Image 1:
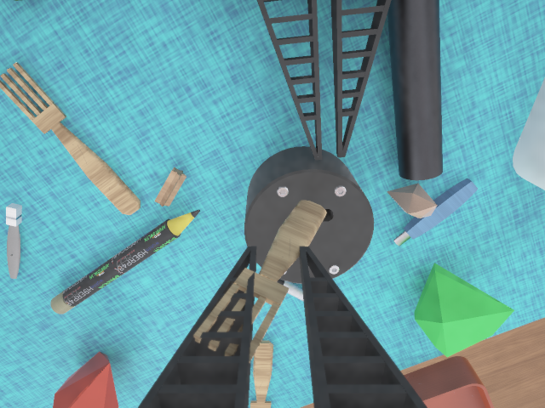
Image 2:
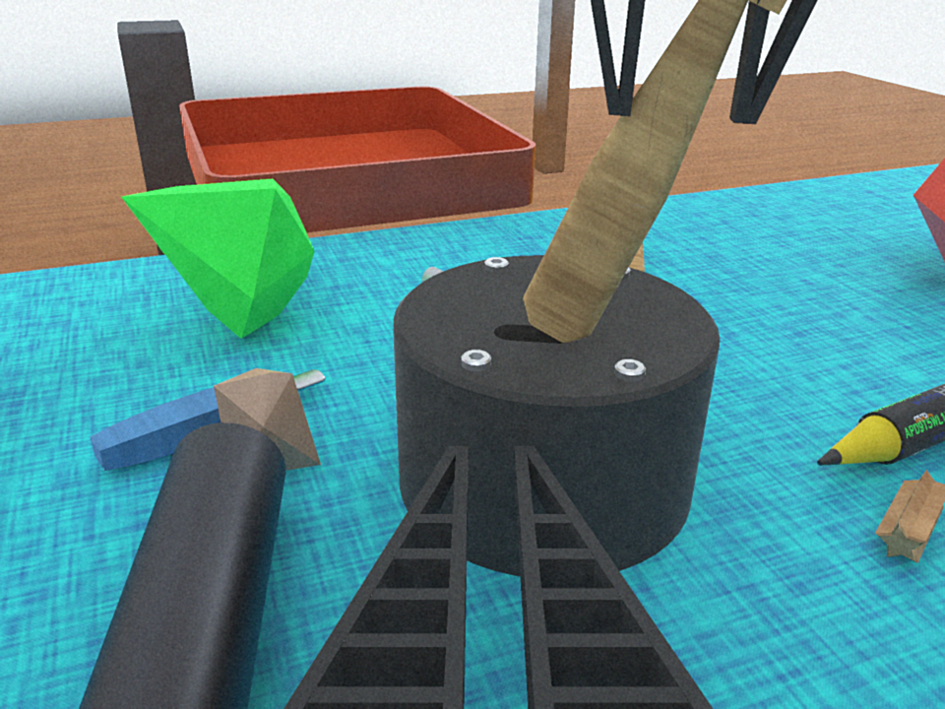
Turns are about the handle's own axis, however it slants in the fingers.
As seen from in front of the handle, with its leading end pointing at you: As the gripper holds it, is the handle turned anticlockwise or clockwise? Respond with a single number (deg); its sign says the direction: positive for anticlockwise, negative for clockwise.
15

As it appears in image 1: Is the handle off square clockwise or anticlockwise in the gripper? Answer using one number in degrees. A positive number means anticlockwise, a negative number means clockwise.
-15
